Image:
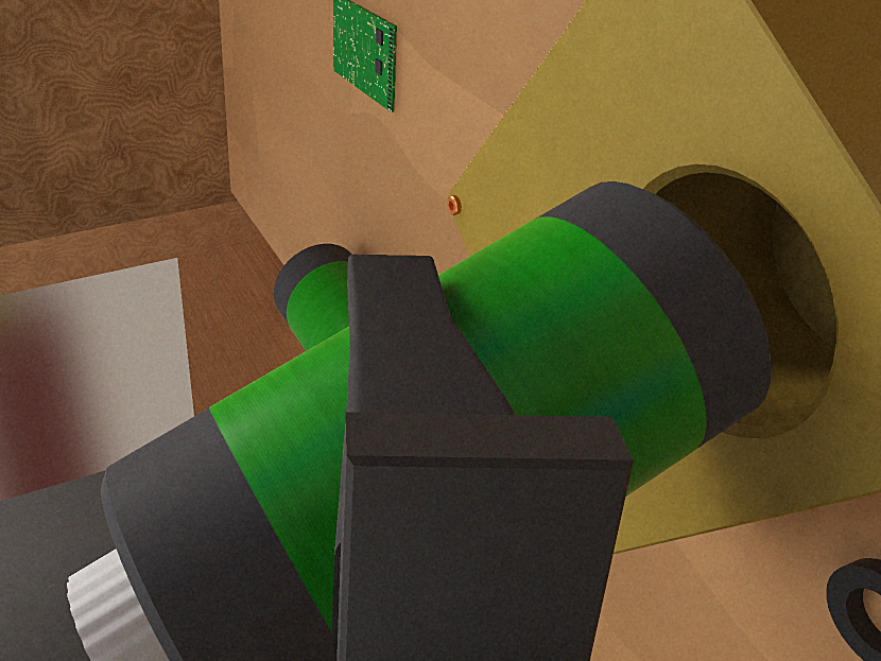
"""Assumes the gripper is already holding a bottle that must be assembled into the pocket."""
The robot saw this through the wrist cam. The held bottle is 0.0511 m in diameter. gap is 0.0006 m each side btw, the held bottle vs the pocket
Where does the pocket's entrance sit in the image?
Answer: (711, 301)
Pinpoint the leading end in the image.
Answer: (669, 294)
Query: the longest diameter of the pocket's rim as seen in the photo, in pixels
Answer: 266 px
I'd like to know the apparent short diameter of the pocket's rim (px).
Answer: 189 px
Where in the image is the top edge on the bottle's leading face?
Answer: (603, 191)
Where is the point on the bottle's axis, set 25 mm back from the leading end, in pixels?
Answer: (565, 359)
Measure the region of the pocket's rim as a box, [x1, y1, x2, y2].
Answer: [622, 175, 828, 427]
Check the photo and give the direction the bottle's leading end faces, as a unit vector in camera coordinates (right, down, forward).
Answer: [0.86, -0.48, 0.19]
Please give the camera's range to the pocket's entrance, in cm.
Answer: 19.0 cm
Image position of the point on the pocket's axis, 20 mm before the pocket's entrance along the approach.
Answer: (632, 325)
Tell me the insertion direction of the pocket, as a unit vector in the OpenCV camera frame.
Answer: [0.92, -0.21, 0.34]
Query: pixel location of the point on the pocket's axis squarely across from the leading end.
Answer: (661, 316)
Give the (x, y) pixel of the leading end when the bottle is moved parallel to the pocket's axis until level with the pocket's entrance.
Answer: (720, 279)
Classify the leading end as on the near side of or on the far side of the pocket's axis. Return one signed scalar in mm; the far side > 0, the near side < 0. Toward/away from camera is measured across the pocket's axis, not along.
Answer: -4
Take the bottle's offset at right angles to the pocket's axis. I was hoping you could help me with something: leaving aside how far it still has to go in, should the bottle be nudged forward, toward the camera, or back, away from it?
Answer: back
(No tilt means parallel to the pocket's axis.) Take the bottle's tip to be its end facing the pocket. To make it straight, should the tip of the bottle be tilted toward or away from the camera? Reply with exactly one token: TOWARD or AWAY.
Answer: AWAY
